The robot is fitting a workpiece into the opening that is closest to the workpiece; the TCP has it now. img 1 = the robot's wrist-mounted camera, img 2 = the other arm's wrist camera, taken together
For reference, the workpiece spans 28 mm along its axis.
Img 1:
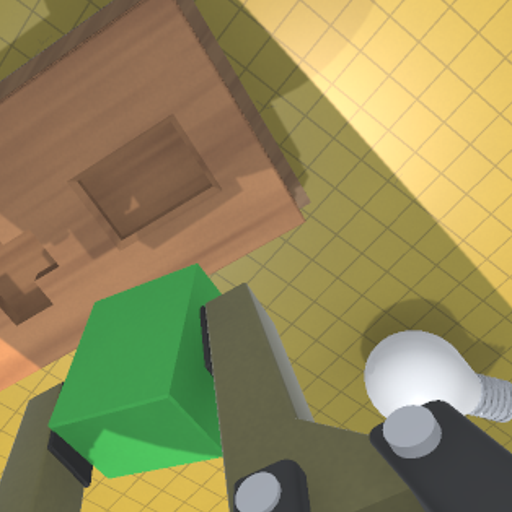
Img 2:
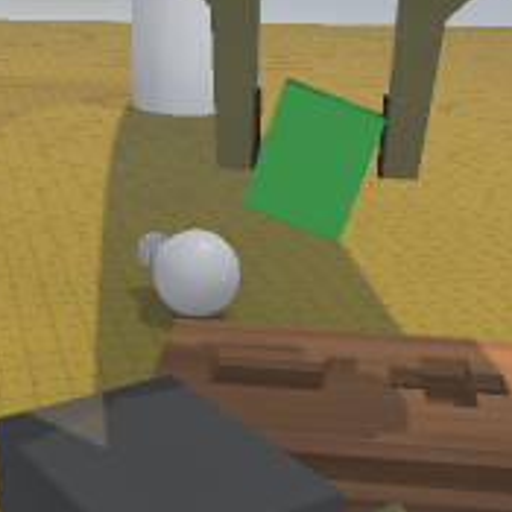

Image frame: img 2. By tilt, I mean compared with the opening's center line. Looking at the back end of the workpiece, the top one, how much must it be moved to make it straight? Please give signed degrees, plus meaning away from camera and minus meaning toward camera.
-6°
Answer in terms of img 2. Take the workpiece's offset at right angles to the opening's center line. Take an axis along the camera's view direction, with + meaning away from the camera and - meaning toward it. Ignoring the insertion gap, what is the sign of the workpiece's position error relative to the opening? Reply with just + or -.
+
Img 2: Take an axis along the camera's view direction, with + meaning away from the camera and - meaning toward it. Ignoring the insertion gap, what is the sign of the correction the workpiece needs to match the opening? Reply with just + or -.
-
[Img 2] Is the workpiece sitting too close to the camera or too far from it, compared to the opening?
Too far
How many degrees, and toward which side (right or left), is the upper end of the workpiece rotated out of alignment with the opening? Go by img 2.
17° to the right
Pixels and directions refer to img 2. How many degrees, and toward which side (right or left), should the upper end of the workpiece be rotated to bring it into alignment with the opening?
17° to the left
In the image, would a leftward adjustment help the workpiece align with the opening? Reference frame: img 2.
Yes
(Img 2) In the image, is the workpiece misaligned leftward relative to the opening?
No
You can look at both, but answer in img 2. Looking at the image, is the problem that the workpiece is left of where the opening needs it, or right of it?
It's right of it.
